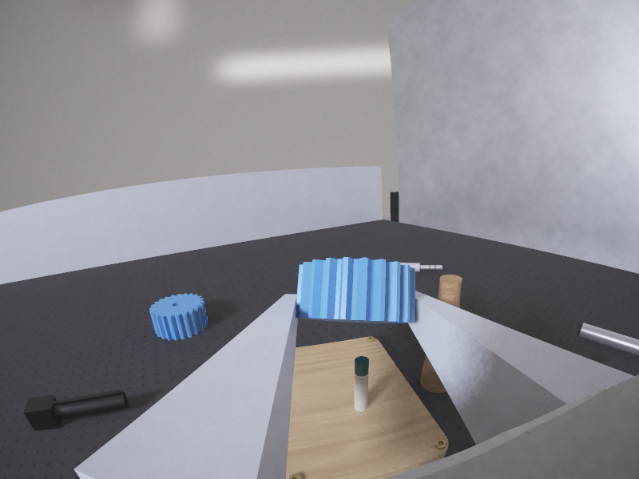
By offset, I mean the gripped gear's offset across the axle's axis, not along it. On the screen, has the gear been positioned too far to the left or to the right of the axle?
It has been positioned too far to the left.
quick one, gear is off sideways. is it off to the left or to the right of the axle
to the left
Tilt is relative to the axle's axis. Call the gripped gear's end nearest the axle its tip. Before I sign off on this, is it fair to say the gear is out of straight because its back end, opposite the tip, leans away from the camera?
Yes
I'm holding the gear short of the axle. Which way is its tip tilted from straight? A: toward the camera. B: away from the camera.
A
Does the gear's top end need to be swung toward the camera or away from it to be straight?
The top end needs to be swung toward the camera.
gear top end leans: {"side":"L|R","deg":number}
{"side":"R","deg":3}
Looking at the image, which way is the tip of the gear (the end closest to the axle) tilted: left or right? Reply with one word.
left
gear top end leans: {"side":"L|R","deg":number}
{"side":"R","deg":3}
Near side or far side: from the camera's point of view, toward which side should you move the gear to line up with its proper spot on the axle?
Far side
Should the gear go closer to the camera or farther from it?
Farther
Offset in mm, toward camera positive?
1.9 mm
